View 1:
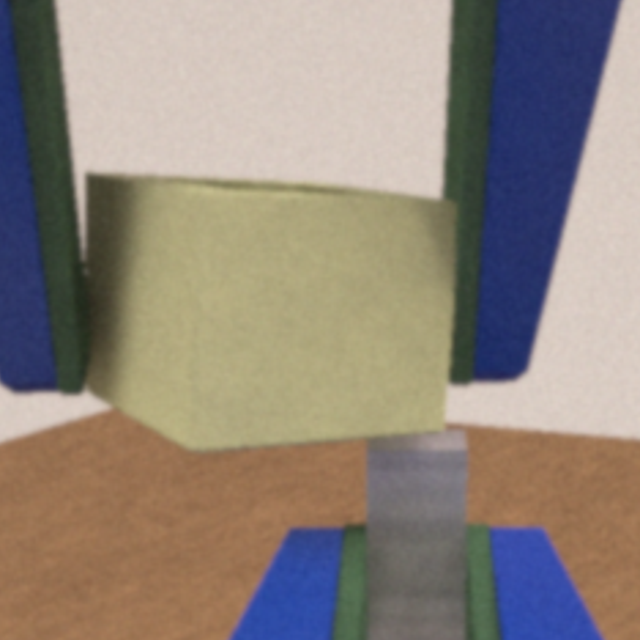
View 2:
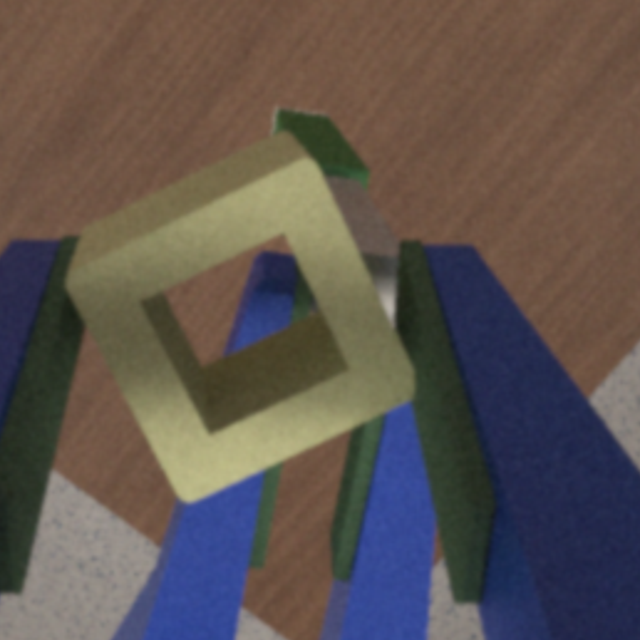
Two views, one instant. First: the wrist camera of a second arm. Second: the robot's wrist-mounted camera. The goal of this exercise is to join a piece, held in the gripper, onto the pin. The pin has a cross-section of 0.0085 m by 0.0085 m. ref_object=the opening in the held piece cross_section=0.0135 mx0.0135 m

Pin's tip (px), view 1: (416, 439)
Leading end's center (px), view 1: (261, 412)
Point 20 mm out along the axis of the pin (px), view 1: (417, 200)
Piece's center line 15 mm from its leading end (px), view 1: (267, 233)
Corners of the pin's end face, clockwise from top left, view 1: (369, 429), (463, 429), (467, 451), (366, 450)
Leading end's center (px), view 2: (232, 281)
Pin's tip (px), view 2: (362, 293)
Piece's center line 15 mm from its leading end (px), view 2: (242, 323)
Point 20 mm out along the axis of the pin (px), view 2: (385, 349)
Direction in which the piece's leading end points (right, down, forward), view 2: [-0.03, -0.23, 0.97]
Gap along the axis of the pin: 2.4 mm
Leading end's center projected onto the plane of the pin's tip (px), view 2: (233, 275)
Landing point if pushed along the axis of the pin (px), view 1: (262, 439)

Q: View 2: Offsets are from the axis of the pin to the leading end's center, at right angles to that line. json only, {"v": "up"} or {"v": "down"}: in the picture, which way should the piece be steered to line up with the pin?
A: {"v": "down"}

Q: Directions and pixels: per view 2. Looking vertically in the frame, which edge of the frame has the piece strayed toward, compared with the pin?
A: The top edge

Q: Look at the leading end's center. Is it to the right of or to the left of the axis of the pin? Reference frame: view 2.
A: Left

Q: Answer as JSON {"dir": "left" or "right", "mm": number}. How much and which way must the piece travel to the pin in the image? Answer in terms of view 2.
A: {"dir": "right", "mm": 13.3}

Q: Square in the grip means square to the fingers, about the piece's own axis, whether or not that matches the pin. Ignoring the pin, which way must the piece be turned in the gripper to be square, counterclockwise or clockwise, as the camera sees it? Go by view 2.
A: It must be turned clockwise in the gripper.

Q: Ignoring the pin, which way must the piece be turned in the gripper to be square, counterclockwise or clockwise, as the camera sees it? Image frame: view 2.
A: It must be turned clockwise in the gripper.

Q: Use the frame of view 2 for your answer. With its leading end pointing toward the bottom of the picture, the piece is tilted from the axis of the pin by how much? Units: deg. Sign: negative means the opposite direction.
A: -0.9

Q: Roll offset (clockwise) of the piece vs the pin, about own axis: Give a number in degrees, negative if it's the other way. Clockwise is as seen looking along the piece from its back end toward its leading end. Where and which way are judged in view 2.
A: -33.8

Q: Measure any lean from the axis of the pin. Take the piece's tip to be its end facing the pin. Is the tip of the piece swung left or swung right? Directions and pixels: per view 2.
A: It's swung left.

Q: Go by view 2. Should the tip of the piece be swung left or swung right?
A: It should be swung right.

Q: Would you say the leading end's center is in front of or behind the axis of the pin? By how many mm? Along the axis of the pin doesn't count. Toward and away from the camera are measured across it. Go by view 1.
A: Behind, 0.7 mm
